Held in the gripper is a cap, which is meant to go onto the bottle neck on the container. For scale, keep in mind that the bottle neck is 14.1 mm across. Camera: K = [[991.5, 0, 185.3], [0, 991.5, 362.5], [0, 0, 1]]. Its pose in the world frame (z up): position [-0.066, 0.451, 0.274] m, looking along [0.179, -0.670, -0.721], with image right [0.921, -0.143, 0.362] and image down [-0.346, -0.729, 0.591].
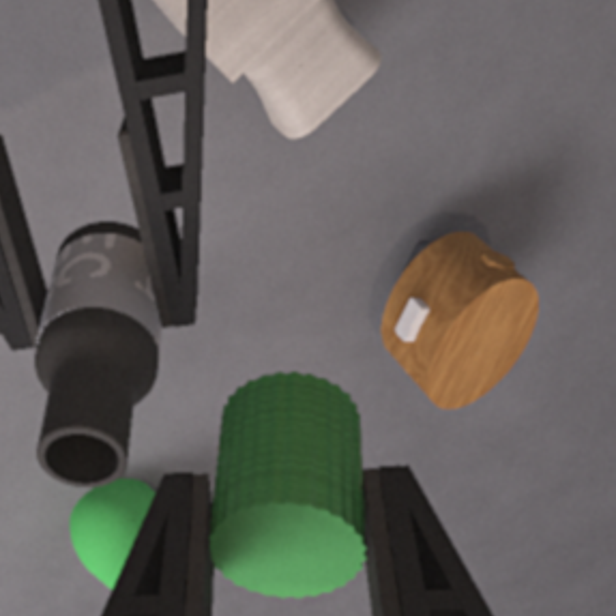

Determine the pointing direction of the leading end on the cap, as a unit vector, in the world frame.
[0.46, -0.01, -0.89]
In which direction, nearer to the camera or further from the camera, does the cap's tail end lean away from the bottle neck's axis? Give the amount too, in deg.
0°
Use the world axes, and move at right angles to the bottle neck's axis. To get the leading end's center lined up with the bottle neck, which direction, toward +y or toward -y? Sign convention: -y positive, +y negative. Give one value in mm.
7
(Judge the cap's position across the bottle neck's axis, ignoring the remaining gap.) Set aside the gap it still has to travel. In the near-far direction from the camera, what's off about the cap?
It's too near the camera.
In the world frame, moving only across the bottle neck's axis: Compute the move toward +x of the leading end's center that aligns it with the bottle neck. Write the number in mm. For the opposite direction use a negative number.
-30
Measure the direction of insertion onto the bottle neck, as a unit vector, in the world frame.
[0.40, 0.00, -0.92]
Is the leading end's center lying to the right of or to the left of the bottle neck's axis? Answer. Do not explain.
right
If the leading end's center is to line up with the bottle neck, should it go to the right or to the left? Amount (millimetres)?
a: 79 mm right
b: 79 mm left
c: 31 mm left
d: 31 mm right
c
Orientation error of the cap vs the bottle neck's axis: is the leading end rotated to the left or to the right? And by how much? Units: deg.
right, 3°
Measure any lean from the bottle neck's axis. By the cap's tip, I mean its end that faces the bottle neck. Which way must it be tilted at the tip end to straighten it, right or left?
left
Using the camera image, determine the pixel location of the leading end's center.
[290, 421]
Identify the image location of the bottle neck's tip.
[81, 459]
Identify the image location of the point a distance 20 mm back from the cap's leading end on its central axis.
[286, 534]
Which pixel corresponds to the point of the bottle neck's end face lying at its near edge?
[80, 427]
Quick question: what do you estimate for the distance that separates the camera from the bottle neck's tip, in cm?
15.4 cm
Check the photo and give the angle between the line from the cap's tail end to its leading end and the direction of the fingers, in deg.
8°
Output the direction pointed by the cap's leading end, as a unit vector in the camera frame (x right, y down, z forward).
[0.10, -0.68, 0.73]
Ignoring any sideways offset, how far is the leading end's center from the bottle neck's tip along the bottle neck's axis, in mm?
2 mm
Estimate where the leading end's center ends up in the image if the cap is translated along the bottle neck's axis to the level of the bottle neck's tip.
[290, 413]
